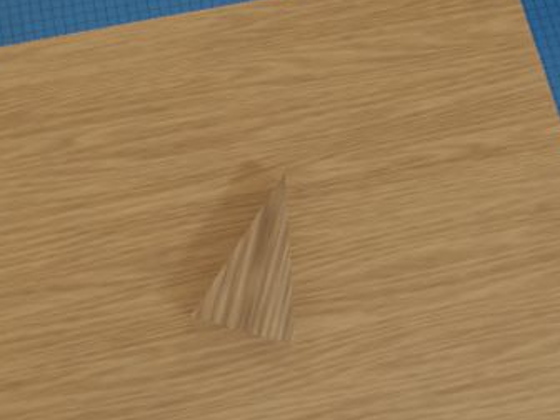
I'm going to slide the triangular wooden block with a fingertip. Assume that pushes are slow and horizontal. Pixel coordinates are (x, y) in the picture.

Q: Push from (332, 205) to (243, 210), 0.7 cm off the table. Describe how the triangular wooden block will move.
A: It slides, and turns counterclockwise by about 35° (seen from above).
